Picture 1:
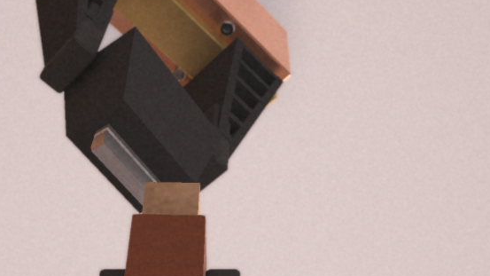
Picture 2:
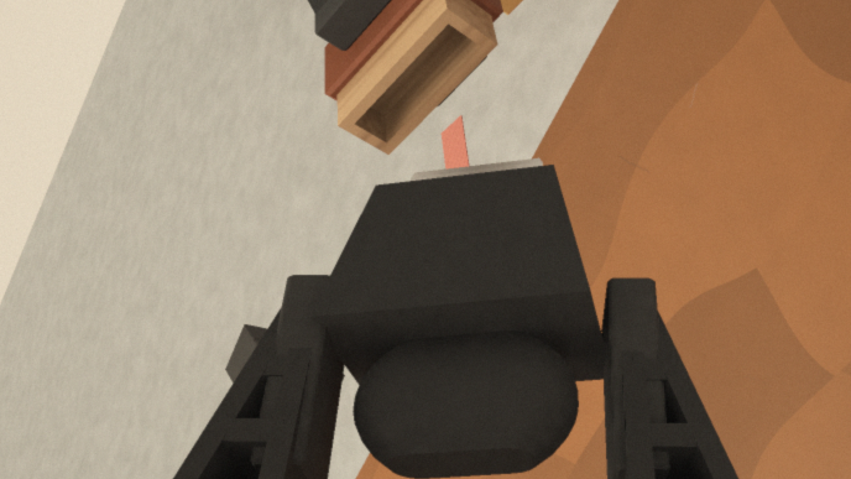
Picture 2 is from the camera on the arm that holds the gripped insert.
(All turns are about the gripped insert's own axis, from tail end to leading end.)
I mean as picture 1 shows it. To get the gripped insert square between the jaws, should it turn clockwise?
no
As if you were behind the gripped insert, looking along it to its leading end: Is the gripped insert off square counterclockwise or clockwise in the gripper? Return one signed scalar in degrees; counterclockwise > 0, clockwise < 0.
11
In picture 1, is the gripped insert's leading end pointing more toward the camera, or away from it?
toward
